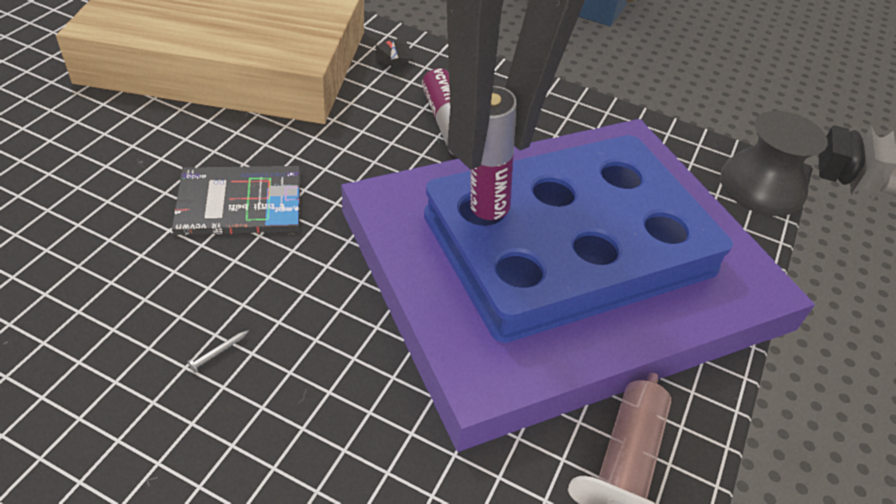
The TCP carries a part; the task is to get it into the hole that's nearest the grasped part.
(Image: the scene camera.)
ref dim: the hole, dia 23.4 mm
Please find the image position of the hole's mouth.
(481, 208)

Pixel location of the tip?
(490, 204)

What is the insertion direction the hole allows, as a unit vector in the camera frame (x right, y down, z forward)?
[-0.08, 0.67, 0.73]

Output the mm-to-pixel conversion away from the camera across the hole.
1.3

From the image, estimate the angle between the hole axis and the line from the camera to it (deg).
47°

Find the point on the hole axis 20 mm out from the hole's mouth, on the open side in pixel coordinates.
(486, 179)

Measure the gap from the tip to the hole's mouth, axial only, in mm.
2 mm

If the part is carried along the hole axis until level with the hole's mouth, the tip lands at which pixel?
(490, 207)

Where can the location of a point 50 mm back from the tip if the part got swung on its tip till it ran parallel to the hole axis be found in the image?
(504, 128)

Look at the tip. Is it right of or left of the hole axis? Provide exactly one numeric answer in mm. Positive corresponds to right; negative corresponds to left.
4

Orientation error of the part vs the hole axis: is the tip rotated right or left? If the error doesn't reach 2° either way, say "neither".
Right

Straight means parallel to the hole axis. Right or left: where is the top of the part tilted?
left

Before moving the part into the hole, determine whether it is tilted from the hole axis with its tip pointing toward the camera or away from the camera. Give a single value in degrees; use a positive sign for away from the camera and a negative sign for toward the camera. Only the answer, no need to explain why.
6

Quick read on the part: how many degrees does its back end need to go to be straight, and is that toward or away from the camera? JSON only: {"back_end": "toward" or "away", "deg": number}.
{"back_end": "away", "deg": 6}

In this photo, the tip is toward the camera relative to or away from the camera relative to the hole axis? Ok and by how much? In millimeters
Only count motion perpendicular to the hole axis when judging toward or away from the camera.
Away, 1 mm

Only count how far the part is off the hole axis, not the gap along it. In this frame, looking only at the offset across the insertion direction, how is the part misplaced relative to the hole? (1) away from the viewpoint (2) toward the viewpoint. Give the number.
1
